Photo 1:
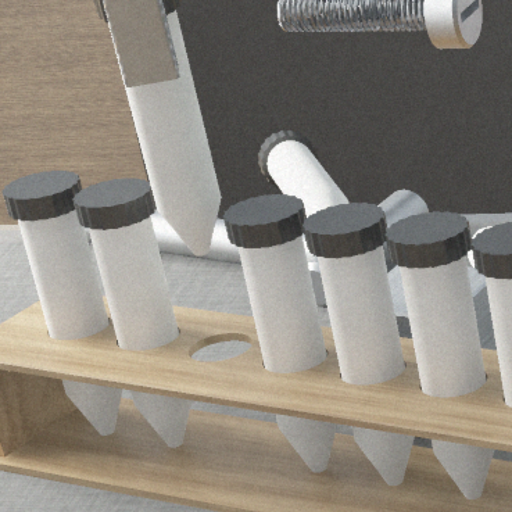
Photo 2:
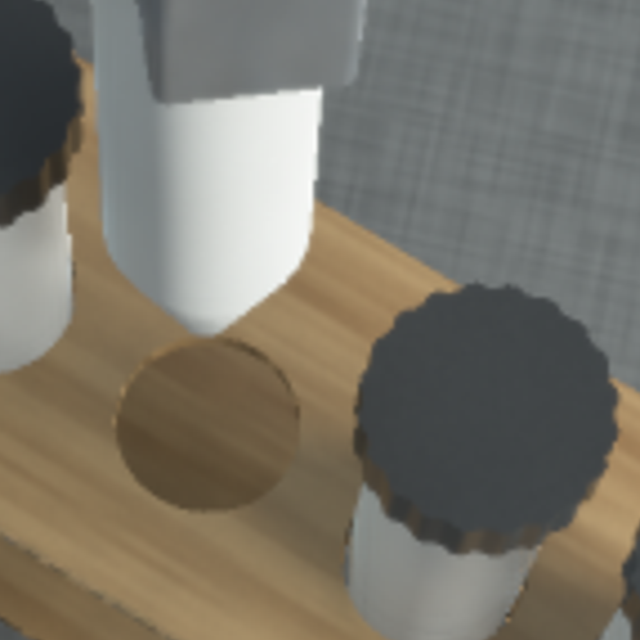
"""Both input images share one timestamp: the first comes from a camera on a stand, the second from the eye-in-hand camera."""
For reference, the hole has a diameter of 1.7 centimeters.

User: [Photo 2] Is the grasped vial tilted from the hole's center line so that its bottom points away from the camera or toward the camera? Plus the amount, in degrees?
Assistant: toward, 8°
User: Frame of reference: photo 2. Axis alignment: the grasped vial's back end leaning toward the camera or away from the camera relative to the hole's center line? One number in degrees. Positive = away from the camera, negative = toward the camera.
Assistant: 8
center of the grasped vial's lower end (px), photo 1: (201, 251)
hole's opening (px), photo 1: (220, 347)
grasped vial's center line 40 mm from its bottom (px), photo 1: (166, 112)
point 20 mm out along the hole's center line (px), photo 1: (204, 277)
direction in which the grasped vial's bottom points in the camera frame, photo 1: [0.07, 0.78, 0.63]
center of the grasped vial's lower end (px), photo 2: (205, 314)
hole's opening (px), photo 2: (208, 423)
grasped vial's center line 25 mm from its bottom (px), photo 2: (207, 142)
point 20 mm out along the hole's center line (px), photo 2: (212, 343)
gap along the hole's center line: 2.70 cm
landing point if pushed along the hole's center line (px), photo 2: (199, 425)
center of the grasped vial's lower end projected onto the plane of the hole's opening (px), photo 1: (223, 346)
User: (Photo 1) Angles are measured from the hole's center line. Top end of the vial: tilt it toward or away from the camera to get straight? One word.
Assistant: away
